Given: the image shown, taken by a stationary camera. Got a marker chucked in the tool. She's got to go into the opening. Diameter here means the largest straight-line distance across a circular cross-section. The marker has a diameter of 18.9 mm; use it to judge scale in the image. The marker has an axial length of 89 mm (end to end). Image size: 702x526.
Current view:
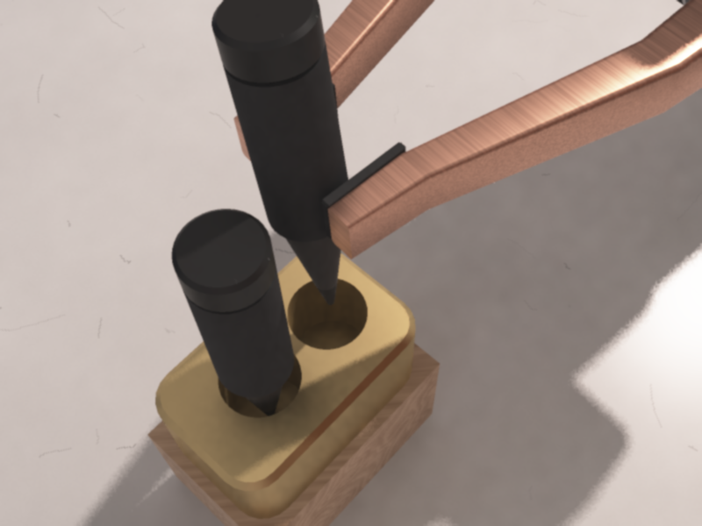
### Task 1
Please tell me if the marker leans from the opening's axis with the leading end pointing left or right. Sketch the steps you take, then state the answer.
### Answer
Leading end at (330, 301)
50 mm back along its center line: (299, 165)
If it were straight, that would be at (319, 188)
The difference has a component of 17.5 px left
At about 4.9 px/mm, that's 17.5 / 4.9 = 3.6 mm
Its back end leans asin(3.6 / 50) = 4° that way, so its leading end points right
Answer: right

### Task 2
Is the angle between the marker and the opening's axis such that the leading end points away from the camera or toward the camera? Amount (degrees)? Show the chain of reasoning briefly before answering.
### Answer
Leading end at (330, 301)
50 mm back along its center line: (299, 165)
If it were straight, that would be at (319, 188)
The difference has a component of 25.8 px away from the camera
At about 3.99 px/mm, that's 25.8 / 3.99 = 6.5 mm
Its back end leans asin(6.5 / 50) = 7° that way, so its leading end points toward the camera
Answer: 7 degrees toward

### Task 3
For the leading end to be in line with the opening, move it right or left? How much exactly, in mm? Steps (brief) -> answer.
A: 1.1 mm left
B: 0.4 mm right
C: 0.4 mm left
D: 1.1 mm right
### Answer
Leading end at (330, 301), opening at (327, 312)
Gap along the axis ≈ 6.9 mm
Pushed straight in, it lands at (332, 314)
Its miss has a component of 4.4 px right
Scale that way ≈ 3.87 px/mm
Offset = 4.4 / 3.87 = 1.1 mm
Answer: A

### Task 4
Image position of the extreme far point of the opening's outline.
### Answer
(323, 277)

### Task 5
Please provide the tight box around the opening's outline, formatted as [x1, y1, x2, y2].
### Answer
[287, 277, 367, 349]

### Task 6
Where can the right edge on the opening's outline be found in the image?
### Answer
(367, 308)

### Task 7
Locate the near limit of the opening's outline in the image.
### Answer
(331, 349)

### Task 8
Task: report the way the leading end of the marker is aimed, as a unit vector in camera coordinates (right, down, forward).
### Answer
[0.11, 0.60, 0.79]

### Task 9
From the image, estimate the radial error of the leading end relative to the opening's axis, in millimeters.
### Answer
1.3
